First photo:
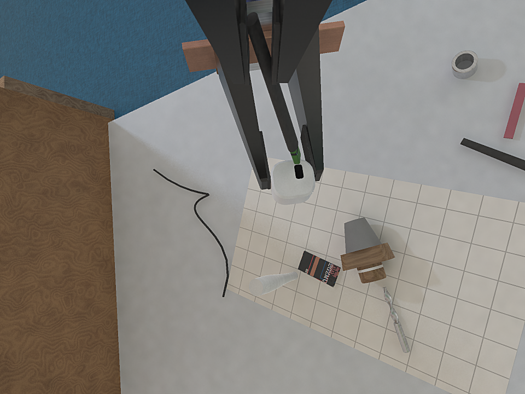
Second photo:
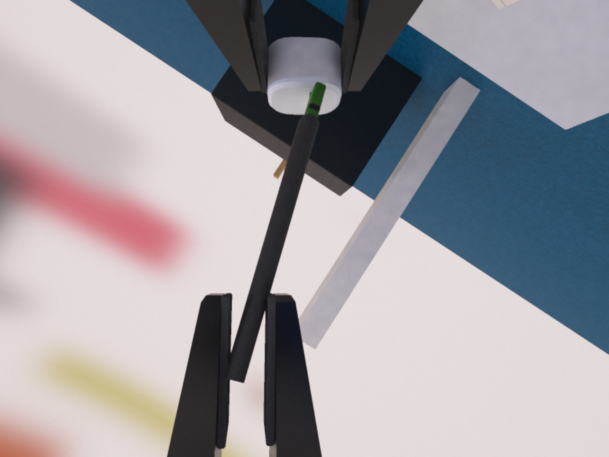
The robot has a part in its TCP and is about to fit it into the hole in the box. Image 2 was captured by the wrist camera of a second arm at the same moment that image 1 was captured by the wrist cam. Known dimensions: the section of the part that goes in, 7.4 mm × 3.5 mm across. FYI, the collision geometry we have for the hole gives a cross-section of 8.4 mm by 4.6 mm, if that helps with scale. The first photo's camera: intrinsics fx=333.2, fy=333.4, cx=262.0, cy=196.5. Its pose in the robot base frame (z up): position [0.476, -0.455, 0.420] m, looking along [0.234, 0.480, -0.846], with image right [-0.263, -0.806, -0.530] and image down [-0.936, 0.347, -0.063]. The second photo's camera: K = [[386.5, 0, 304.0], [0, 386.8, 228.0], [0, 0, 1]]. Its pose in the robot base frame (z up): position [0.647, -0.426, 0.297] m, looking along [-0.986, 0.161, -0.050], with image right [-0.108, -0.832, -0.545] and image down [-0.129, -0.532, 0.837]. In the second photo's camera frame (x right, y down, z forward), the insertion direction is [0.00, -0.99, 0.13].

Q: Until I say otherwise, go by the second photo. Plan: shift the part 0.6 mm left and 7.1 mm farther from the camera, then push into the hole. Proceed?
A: No. Swing the part's back end 13 degrees right and 18 degrees farther from the camera, pivoting on its tip. Roll it 12 degrees counterclockwise, as seen from its back end. Then make that move, and guide it straight in.
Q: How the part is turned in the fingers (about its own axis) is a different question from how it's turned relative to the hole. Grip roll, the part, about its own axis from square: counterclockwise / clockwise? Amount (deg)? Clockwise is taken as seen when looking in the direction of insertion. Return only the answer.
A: clockwise, 8 degrees
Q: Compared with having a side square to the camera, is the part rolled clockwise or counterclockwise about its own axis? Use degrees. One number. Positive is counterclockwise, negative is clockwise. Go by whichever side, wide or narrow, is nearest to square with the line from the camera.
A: -6
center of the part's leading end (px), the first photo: (297, 158)
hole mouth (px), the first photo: (298, 171)
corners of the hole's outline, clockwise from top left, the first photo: (293, 165), (301, 164), (304, 178), (296, 179)
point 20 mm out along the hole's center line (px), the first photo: (302, 159)
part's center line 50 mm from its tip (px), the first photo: (276, 94)
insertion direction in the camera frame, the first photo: [0.01, 0.24, 0.97]
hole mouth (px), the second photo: (316, 97)
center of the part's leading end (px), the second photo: (318, 90)
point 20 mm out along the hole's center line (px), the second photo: (316, 156)
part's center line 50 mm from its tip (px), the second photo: (276, 235)
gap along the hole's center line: 1.3 mm
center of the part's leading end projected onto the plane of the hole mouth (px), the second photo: (318, 86)
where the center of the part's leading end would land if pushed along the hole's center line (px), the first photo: (297, 159)
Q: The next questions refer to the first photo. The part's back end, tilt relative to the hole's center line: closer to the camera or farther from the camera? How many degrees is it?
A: farther, 10 degrees
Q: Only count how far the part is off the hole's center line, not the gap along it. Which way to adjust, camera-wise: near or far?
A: Near.
